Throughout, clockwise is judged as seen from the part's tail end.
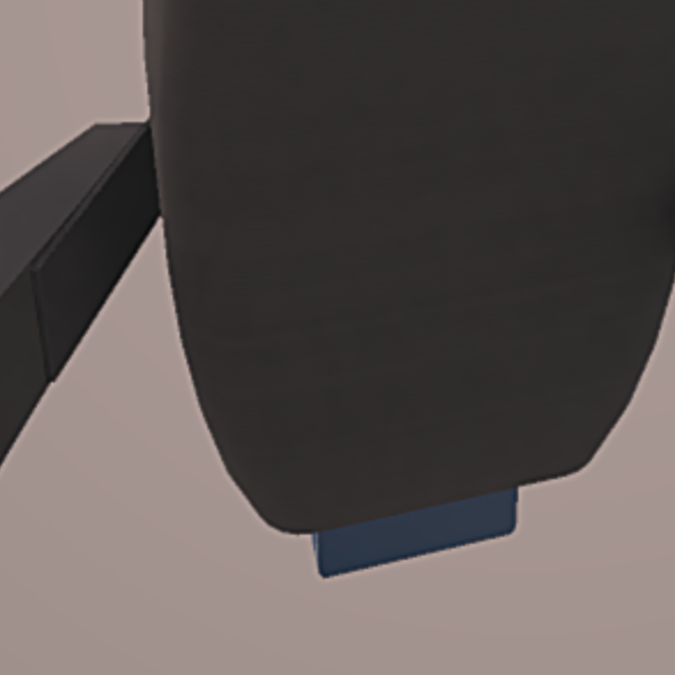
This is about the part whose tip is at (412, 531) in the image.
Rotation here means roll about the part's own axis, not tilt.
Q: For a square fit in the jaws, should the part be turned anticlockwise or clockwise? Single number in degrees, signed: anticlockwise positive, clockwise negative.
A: -19
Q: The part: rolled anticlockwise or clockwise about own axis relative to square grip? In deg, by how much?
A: anticlockwise, 19 deg
